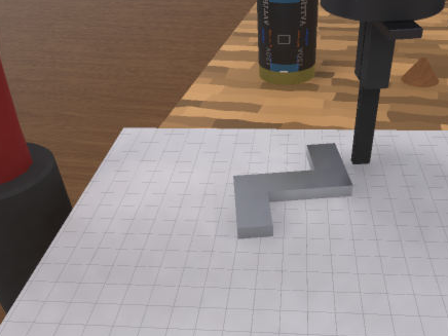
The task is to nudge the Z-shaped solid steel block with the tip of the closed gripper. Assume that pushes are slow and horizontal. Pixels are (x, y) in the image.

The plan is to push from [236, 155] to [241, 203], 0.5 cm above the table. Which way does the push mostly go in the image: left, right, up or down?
down

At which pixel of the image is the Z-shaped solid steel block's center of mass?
[291, 185]

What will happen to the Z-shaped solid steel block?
It slides, and turns counterclockwise by about 25° (seen from above).
